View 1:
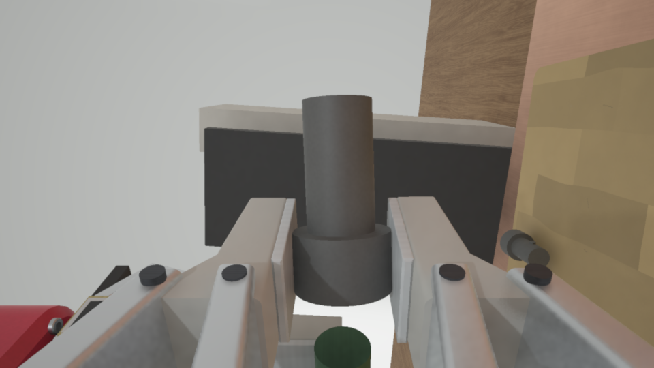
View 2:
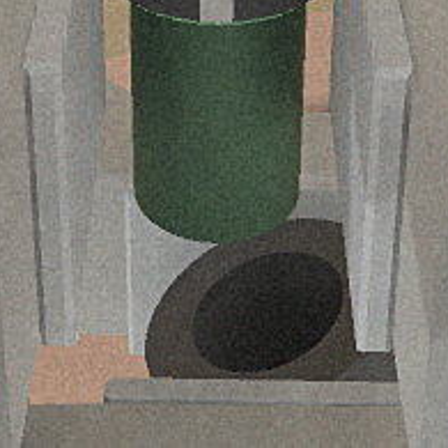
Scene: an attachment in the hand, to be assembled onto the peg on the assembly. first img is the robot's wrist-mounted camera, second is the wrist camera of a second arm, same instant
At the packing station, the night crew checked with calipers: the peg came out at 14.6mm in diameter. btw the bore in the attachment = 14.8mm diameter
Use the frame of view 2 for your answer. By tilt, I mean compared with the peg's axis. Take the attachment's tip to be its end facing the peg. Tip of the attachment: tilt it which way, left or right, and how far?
20° to the right
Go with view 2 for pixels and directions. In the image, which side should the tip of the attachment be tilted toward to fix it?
Right
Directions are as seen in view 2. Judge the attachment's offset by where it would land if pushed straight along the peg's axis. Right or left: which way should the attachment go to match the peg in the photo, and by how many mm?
Left, 4.7 mm
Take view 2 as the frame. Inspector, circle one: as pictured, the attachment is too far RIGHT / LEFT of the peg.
Right
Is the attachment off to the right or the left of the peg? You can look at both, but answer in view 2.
It's off to the right.
